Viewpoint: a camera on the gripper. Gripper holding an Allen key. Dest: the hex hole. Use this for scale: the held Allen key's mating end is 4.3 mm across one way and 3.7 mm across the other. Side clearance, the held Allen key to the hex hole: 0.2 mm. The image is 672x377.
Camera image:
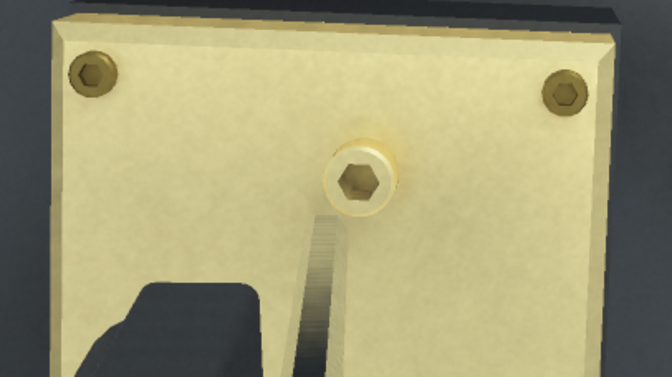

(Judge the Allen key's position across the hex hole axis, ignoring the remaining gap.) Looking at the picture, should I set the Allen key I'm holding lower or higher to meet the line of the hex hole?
higher
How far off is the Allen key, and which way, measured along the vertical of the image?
1 mm toward the bottom
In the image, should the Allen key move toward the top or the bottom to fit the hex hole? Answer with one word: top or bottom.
top
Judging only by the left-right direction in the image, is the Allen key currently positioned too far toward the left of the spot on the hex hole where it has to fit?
Yes
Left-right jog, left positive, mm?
-1 mm
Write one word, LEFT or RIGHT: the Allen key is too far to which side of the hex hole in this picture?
LEFT
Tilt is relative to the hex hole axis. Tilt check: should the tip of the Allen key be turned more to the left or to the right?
right
